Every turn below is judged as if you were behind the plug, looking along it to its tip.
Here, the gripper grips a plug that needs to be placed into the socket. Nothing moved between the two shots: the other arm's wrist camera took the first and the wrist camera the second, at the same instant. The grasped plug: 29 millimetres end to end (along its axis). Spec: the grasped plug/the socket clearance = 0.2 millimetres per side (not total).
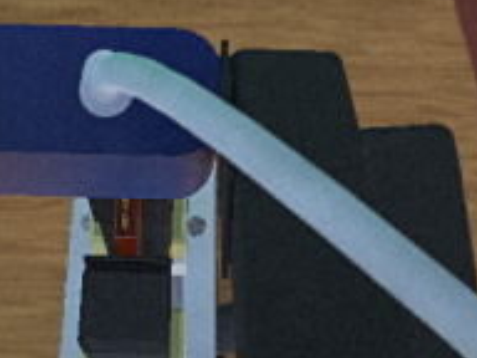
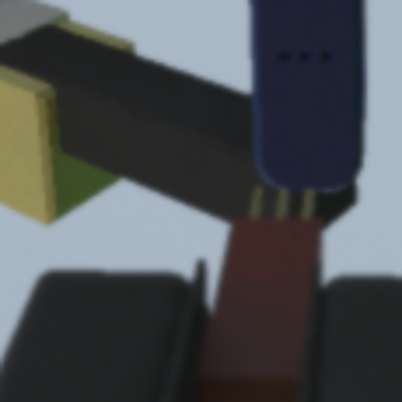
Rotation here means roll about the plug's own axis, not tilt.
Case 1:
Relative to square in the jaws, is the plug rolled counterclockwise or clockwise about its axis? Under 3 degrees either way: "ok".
ok
